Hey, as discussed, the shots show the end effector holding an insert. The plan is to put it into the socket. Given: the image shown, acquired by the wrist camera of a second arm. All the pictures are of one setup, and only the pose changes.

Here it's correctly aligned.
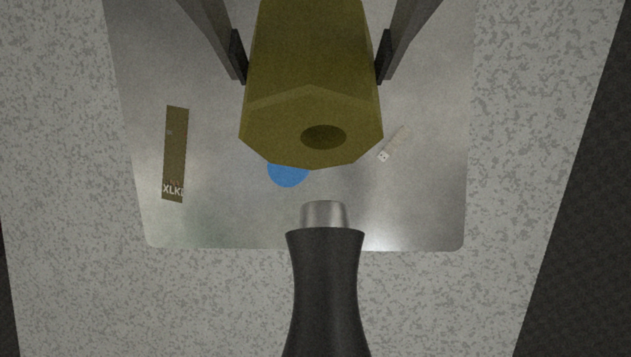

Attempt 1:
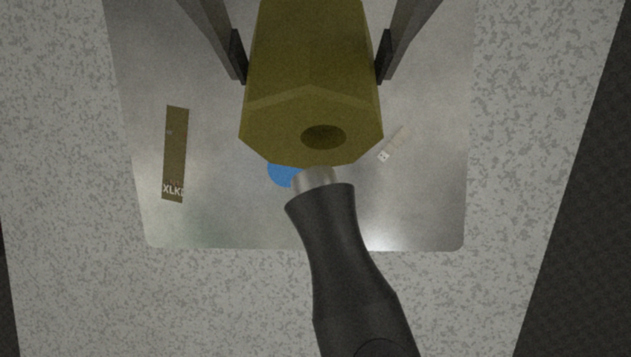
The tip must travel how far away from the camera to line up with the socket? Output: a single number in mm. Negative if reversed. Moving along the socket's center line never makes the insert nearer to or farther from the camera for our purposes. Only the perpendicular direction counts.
-1.7

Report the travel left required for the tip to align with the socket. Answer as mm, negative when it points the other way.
-3.9
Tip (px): [312, 176]
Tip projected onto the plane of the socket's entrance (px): [312, 141]

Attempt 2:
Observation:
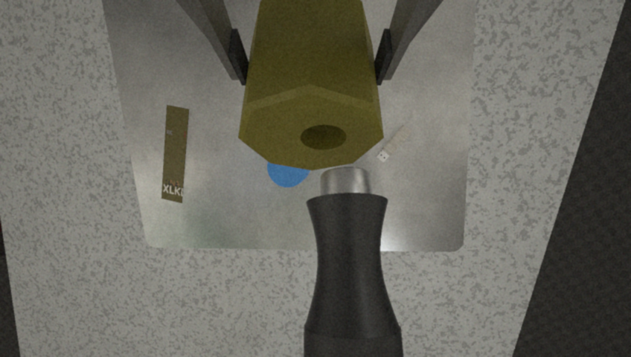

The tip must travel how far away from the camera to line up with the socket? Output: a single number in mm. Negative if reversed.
5.0

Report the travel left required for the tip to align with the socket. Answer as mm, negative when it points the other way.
6.7
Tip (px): [345, 175]
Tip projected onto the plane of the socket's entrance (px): [342, 129]

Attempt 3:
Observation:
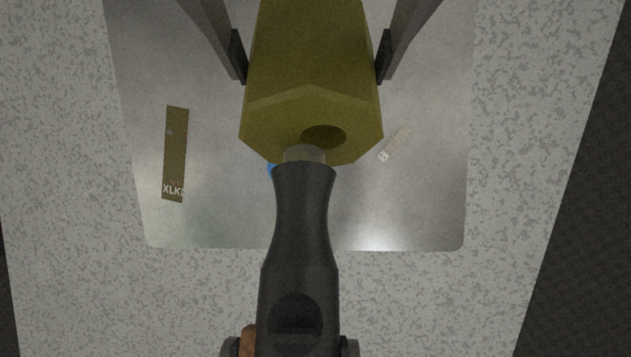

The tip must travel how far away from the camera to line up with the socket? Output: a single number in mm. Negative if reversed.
-7.3

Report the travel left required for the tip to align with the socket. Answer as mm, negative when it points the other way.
-6.8
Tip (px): [304, 153]
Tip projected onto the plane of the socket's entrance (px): [304, 148]

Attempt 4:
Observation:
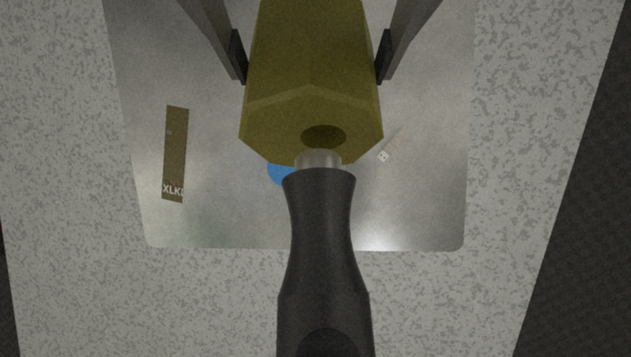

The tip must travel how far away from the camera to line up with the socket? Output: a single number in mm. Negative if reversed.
1.5

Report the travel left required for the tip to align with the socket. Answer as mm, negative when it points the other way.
-1.9
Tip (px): [317, 159]
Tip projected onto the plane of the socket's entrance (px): [317, 135]

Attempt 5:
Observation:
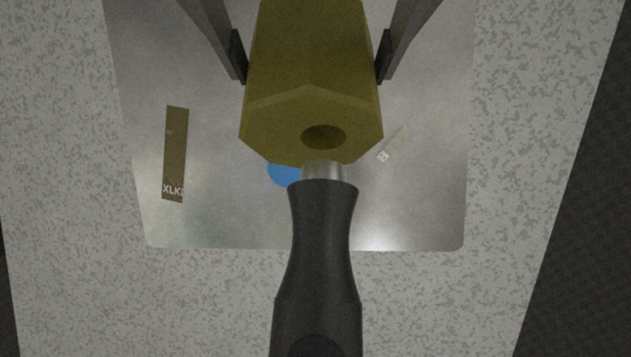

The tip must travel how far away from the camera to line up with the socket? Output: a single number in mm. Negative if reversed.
-2.1

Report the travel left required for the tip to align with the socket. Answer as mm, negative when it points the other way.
0.0
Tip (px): [323, 168]
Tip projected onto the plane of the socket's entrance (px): [323, 141]

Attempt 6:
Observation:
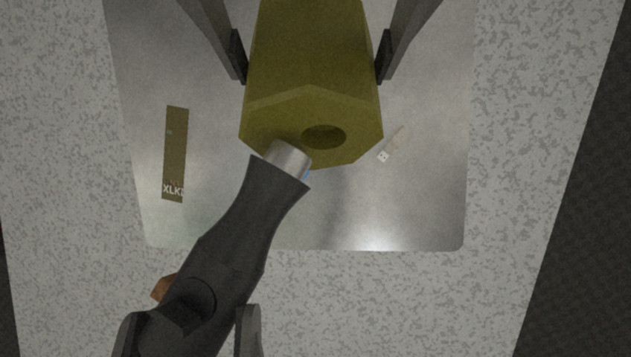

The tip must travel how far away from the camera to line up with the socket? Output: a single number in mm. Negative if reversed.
-1.7

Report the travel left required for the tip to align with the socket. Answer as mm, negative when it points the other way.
-10.3
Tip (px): [293, 150]
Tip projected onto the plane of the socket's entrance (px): [294, 140]

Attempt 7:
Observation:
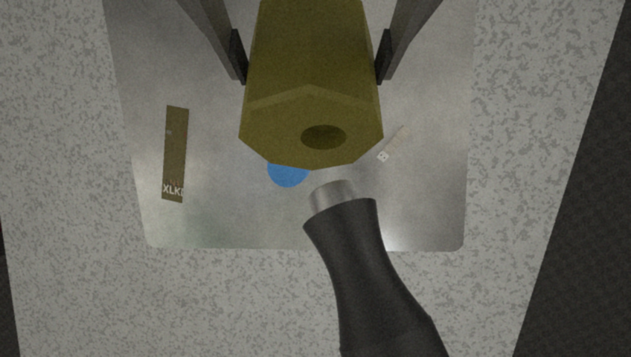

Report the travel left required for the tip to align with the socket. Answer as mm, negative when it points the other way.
2.0
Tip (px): [330, 191]
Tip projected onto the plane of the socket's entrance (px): [328, 138]
